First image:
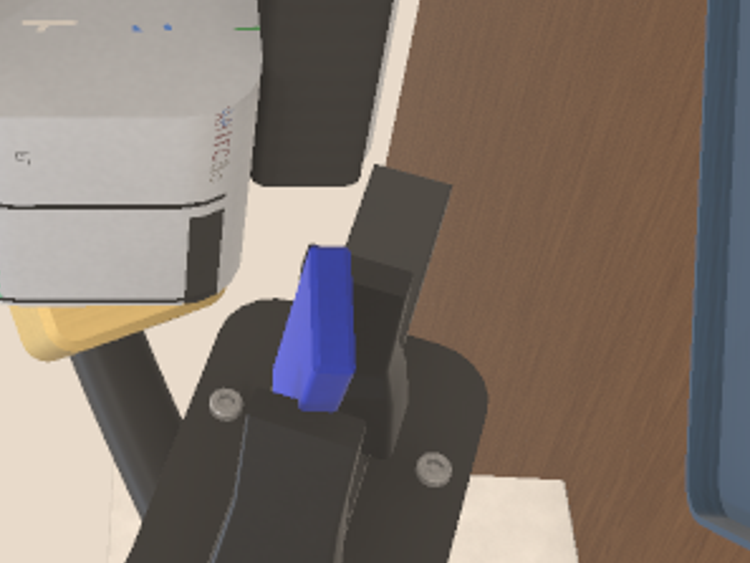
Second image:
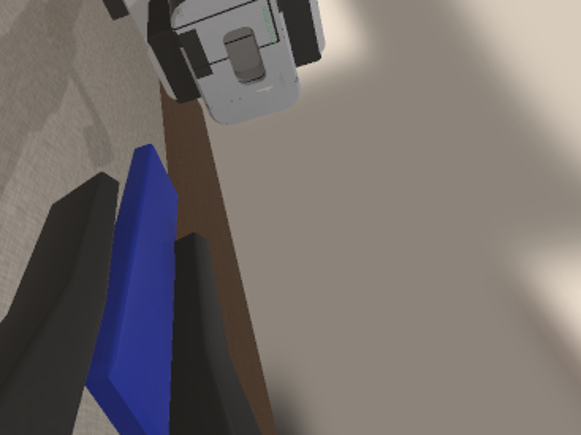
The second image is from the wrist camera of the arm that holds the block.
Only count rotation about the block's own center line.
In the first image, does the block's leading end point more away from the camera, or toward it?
Toward
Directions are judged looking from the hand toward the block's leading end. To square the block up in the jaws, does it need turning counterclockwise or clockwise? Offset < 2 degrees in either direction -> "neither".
Counterclockwise
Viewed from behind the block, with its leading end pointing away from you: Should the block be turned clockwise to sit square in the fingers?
No
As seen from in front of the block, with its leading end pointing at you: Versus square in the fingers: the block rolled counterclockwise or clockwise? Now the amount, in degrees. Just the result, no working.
Counterclockwise, 20 degrees
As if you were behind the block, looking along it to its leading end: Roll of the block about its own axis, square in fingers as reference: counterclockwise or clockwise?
Clockwise
